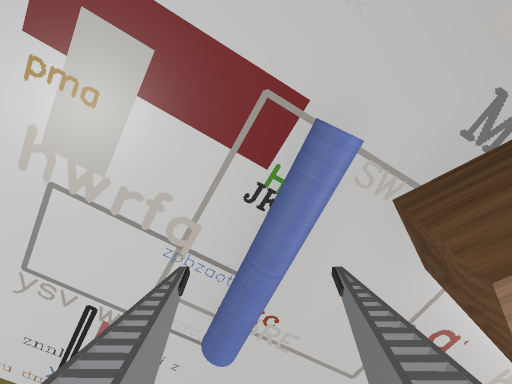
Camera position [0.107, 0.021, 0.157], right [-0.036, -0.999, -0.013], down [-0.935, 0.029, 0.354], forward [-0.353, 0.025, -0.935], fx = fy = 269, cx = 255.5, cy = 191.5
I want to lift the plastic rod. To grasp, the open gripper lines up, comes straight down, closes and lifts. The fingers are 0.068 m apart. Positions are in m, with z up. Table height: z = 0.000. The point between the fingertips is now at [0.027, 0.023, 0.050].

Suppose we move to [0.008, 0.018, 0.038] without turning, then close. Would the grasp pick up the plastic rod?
No.

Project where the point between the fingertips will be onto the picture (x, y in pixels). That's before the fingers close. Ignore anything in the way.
[270, 285]
